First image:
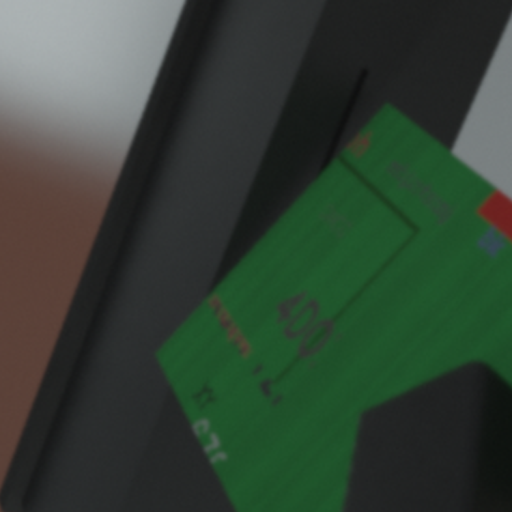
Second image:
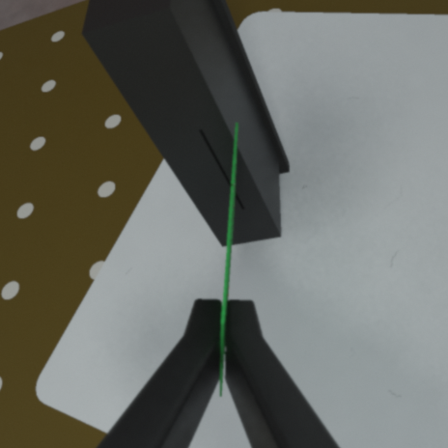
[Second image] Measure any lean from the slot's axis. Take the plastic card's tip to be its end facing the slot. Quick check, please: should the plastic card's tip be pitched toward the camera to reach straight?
Yes
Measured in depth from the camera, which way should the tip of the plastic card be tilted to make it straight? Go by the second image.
Toward the camera
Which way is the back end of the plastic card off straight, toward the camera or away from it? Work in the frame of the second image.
Toward the camera, by 4°.
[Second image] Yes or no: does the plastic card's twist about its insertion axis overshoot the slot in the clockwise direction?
Yes
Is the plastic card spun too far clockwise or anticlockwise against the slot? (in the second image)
clockwise
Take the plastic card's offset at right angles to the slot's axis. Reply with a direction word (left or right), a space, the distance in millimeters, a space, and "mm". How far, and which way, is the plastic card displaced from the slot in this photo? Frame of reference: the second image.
right 4.5 mm
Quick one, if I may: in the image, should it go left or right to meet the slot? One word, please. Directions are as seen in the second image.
left
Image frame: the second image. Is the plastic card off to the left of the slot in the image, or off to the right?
It's off to the right.
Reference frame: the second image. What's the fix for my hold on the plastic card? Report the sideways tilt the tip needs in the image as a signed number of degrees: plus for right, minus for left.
-2°
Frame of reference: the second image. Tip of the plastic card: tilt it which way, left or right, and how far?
2° to the left
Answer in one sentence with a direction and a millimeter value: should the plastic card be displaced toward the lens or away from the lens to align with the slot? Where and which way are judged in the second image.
It should be displaced 3.3 mm away from the lens.
